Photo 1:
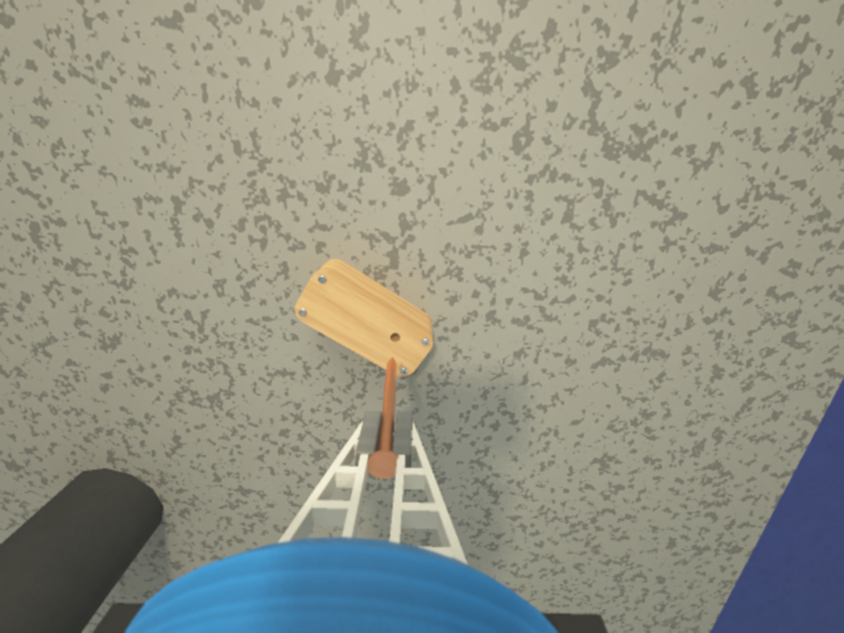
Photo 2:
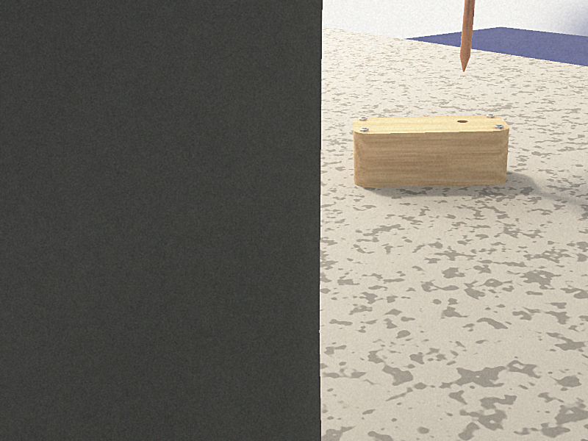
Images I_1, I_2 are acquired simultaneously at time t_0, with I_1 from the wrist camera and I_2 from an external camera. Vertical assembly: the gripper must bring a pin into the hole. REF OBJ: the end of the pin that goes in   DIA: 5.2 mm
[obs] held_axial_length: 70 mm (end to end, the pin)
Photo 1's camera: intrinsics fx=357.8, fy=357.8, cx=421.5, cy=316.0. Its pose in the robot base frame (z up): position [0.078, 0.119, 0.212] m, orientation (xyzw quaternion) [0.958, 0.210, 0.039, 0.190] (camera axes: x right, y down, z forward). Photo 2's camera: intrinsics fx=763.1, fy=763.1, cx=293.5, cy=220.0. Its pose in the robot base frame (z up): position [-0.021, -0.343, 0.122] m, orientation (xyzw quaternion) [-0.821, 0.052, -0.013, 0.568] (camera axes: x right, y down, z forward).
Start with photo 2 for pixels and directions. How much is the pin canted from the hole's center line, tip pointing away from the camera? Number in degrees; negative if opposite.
-1
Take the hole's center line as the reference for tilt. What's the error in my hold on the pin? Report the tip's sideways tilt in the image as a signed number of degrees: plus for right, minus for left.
-3°
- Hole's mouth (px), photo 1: (395, 337)
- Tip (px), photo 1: (392, 357)
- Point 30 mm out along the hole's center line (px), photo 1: (390, 363)
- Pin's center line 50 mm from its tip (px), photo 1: (387, 424)
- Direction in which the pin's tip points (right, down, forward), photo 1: [-0.04, -0.40, 0.92]
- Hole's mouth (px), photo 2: (462, 121)
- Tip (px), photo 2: (463, 71)
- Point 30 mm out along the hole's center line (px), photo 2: (464, 62)
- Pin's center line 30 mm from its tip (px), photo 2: (469, 10)
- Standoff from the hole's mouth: 2.53 cm
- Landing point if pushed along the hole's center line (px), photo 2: (461, 120)
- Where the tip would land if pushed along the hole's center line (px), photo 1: (396, 335)
